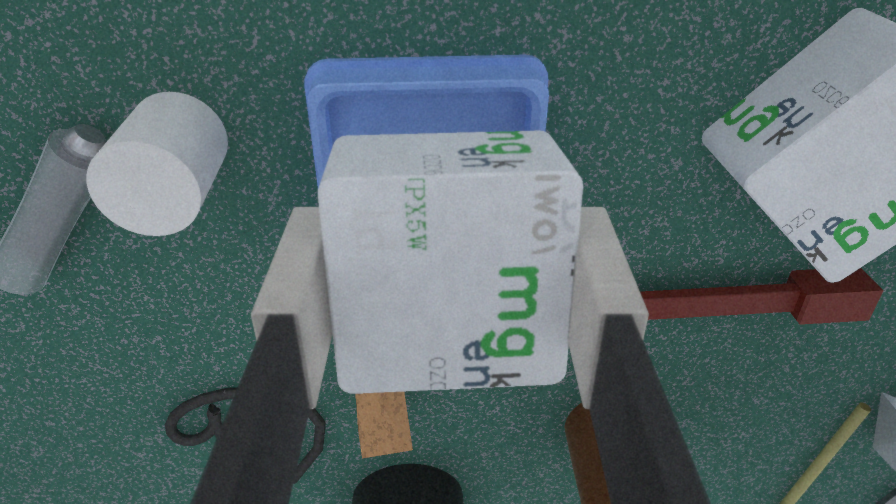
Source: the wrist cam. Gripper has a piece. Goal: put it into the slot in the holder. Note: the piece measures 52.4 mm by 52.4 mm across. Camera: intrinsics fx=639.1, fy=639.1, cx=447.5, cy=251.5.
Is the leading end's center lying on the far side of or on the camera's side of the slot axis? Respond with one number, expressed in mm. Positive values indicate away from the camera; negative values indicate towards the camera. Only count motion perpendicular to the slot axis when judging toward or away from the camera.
0.5
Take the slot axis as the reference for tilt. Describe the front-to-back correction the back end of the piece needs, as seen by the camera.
Leaning away from the camera
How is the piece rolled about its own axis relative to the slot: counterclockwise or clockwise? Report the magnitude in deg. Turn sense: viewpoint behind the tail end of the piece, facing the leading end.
0 deg
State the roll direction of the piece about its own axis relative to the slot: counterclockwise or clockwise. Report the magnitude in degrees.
0 deg
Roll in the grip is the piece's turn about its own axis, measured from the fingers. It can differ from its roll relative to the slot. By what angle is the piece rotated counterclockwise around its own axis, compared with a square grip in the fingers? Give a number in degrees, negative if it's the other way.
1
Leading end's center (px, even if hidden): [444, 233]
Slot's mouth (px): [430, 189]
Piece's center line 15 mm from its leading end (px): [448, 260]
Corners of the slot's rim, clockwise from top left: [322, 99], [534, 93], [520, 263], [342, 270]
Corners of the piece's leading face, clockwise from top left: [333, 137], [551, 131], [539, 315], [350, 323]
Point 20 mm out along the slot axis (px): [434, 228]
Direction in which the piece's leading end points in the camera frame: [-0.06, -0.44, 0.89]
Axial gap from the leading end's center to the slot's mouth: 22.2 mm
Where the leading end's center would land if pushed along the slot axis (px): [439, 190]
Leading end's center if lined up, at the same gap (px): [434, 232]
